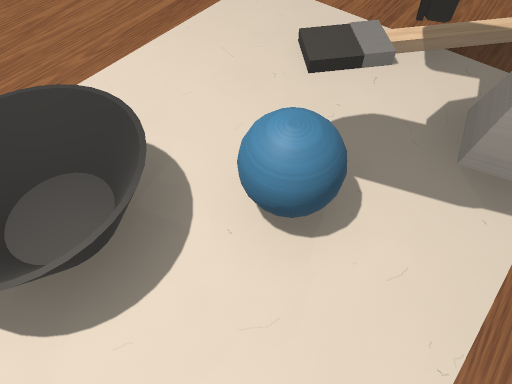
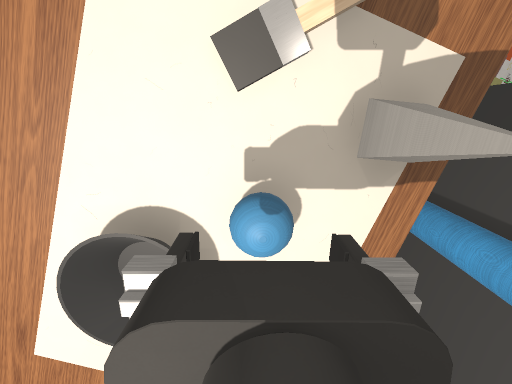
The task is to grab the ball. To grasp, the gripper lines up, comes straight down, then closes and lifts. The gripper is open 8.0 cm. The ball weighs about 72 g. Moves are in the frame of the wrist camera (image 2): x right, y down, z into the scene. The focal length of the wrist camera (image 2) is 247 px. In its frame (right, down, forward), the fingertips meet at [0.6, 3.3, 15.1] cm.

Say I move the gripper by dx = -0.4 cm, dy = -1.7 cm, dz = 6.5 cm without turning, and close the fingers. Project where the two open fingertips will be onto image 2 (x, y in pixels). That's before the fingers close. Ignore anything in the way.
[211, 210] and [303, 211]

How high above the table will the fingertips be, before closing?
4.6 cm

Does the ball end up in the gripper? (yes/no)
no
